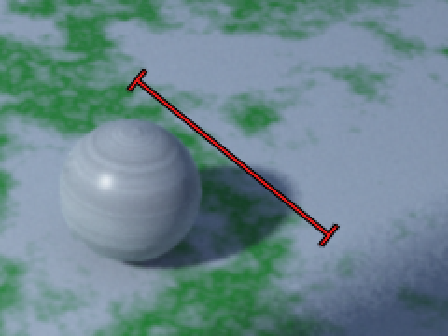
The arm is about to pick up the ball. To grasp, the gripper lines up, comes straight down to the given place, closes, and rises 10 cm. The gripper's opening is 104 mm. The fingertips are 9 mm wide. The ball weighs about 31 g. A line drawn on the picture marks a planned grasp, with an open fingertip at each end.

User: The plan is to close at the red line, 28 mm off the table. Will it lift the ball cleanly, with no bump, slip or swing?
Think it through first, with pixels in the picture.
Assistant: Open fingertips: [136, 80] and [328, 235]
Way in: clear.
Between the pads: nothing. They close 9 mm to the side of it.
Answer: No
